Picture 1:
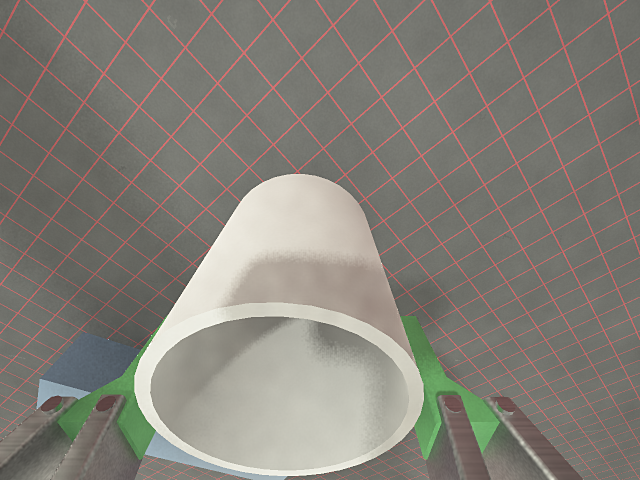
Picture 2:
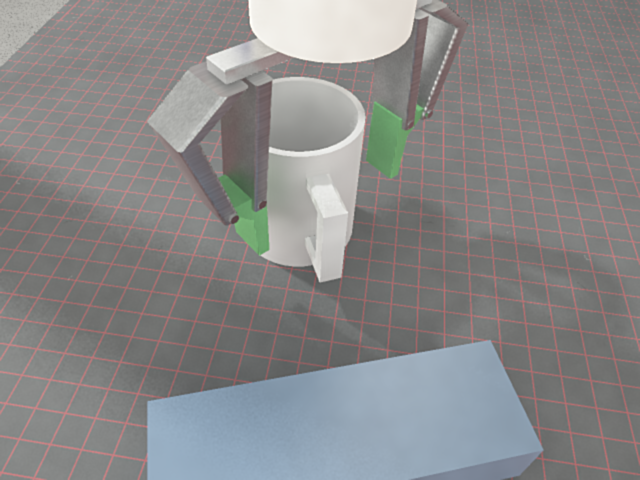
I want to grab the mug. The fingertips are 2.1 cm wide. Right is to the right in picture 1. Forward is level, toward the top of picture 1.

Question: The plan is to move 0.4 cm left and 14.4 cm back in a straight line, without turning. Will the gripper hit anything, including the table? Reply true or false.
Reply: false
